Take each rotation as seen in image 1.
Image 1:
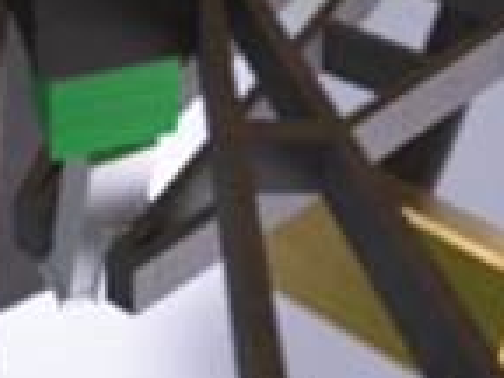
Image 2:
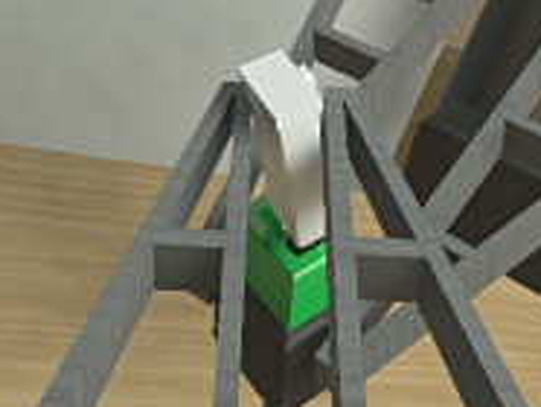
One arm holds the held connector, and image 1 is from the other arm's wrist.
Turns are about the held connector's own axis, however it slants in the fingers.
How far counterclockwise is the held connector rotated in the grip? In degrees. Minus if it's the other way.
-27.6
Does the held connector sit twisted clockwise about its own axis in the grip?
yes
